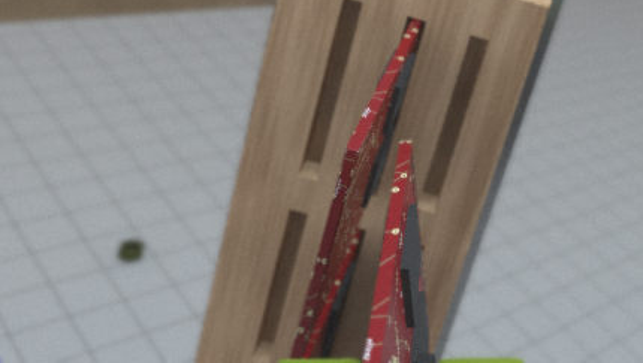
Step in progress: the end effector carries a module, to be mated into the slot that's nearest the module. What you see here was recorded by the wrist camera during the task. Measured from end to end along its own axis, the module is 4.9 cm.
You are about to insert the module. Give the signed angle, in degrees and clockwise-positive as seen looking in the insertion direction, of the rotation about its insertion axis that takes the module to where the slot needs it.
+19°

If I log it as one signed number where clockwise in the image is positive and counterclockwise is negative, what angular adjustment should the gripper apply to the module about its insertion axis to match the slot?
19°

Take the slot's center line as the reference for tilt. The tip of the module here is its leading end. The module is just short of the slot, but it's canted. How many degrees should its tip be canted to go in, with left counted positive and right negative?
-7°

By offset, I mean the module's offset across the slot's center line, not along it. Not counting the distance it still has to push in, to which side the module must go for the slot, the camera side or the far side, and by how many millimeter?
To the camera side, 2.6 mm.

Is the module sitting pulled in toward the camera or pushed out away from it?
Pushed out away from the camera, 2.6 mm.

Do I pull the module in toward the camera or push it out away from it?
Pull it in toward the camera, 2.6 mm.
